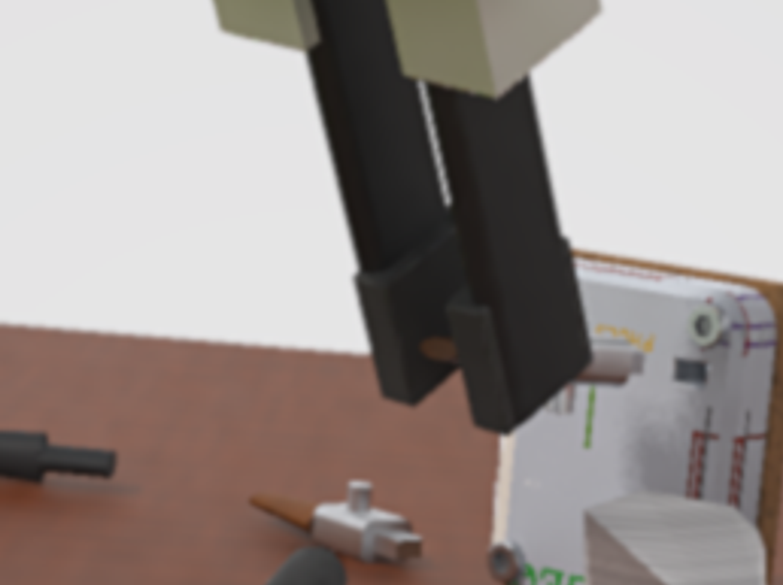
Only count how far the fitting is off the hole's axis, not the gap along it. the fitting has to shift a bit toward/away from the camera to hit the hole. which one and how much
away, 1 mm
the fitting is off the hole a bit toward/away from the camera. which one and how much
toward, 1 mm
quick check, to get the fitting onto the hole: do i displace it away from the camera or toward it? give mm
away from the camera, 1 mm
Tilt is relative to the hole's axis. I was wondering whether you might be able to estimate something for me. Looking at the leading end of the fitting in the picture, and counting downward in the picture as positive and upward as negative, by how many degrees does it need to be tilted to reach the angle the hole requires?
-5°
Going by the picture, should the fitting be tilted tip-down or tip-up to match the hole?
tip-up
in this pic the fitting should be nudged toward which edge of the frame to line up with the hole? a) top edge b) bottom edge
b
